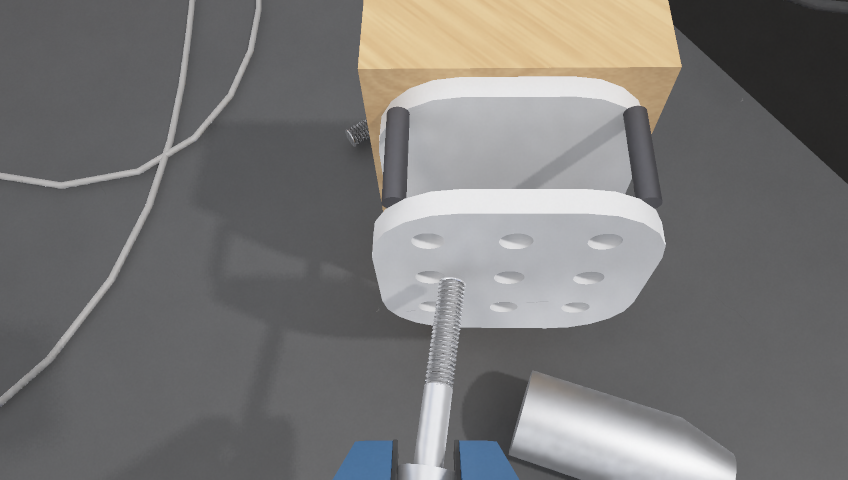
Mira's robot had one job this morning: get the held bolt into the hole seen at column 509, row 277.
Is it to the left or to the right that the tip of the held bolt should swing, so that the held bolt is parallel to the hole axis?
Left
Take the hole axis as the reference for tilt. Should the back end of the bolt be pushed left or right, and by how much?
Right, 7°
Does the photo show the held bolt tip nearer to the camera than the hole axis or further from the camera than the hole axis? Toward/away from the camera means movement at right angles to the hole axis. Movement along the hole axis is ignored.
Nearer
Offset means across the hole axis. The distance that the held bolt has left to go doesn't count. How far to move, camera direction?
5.5 mm away from the camera.
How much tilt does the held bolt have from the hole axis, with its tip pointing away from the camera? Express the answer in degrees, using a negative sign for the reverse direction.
1
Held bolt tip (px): x=452, y=282
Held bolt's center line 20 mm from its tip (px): x=440, y=370
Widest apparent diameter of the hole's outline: 31 px
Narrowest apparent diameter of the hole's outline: 12 px
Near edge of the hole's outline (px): x=509, y=271
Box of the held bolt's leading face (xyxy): [439, 276, 465, 288]
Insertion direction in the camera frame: [0.02, -0.89, 0.46]
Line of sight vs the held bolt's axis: 66°
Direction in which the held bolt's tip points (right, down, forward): [0.14, -0.87, 0.47]
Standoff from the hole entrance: 3.4 mm
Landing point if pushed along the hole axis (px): x=452, y=268
